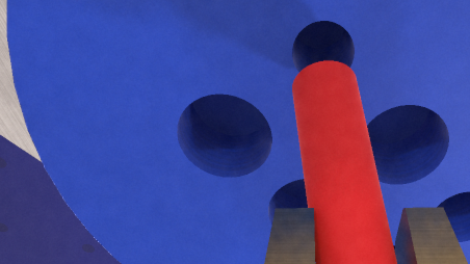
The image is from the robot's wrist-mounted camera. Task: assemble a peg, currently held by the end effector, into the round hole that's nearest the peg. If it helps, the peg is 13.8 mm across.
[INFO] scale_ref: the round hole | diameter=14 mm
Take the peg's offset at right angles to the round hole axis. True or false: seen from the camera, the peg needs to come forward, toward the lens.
True
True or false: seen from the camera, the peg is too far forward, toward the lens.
False
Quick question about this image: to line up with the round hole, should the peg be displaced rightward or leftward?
It should be displaced rightward.
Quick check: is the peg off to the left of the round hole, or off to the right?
It's off to the left.
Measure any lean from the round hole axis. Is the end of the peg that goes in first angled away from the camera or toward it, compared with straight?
toward
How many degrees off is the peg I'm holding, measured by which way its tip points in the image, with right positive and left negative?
-3°
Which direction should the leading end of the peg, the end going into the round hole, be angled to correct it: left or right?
right
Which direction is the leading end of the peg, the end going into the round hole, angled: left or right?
left
